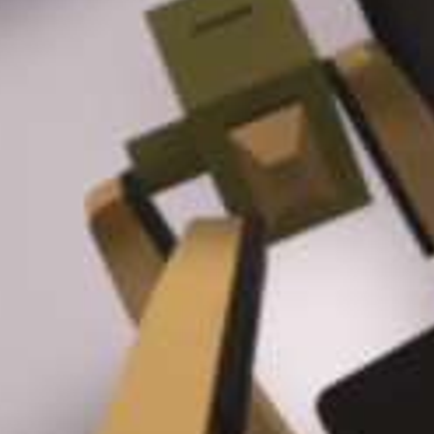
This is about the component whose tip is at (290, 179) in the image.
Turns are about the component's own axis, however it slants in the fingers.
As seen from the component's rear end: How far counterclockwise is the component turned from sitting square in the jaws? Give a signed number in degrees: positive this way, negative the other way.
7.5

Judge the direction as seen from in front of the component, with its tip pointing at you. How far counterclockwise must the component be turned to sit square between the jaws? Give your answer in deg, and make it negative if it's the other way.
7.5
